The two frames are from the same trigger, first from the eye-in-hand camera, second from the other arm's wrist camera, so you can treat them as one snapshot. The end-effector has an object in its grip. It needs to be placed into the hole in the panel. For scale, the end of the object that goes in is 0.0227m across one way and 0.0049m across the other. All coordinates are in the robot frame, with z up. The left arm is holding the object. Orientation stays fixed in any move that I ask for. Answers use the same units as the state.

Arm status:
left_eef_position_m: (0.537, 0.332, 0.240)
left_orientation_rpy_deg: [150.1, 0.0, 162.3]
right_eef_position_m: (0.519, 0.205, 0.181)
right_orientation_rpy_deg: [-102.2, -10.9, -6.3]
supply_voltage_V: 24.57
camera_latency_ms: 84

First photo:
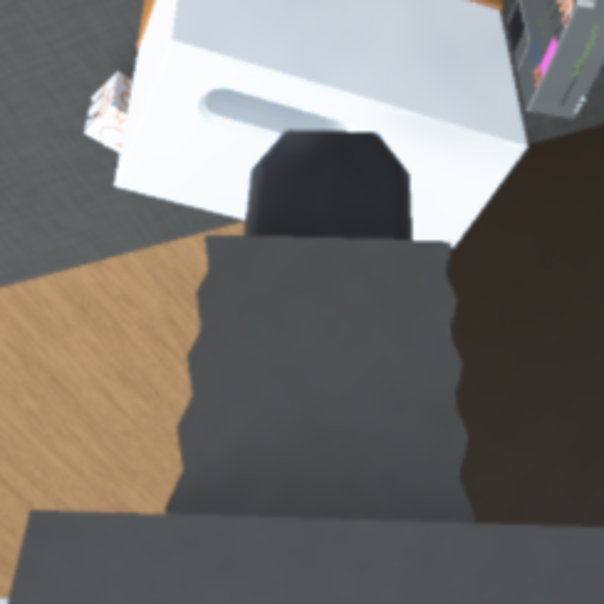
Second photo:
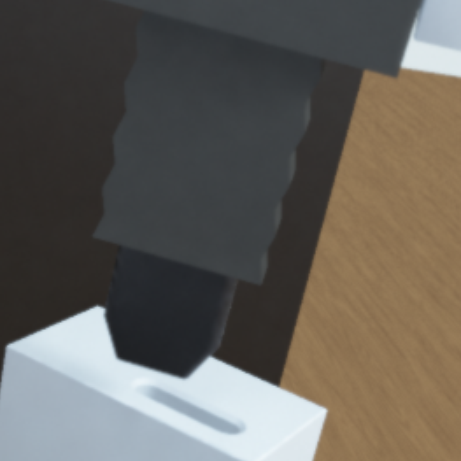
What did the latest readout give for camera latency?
84 ms

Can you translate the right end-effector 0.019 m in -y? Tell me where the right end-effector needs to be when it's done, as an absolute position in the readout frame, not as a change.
(0.519, 0.186, 0.181)

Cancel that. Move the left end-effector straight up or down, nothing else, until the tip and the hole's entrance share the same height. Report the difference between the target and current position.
(0.000, 0.000, -0.009)
